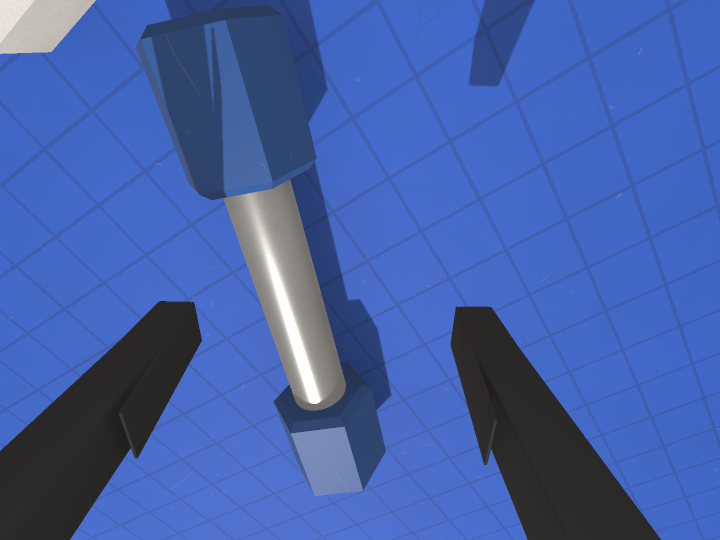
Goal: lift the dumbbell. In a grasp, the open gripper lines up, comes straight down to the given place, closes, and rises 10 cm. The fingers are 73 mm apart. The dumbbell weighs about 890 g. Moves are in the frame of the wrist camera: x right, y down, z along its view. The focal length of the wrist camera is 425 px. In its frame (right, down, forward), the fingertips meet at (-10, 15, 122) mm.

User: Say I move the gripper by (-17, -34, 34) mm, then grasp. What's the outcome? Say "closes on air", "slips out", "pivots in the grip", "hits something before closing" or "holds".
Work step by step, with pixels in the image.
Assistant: Open fingertips: (186, 216) and (386, 219)
Their height above the table: 19 mm
Way in: clear.
The fingers overlap it by 13 mm from their tips.
Width at the pads: 26 mm
Once gripped, the pads press on it about 10° from head-on.
Weight: about 890 g
Center of mass: (291, 299), 35 mm horizontally from the middle of where it's gripped
That's more twist than the pads can resist.
Answer: pivots in the grip

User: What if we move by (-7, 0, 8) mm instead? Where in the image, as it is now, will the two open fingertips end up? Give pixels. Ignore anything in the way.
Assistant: (184, 318) and (424, 322)

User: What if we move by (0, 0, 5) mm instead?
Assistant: (204, 319) and (449, 323)
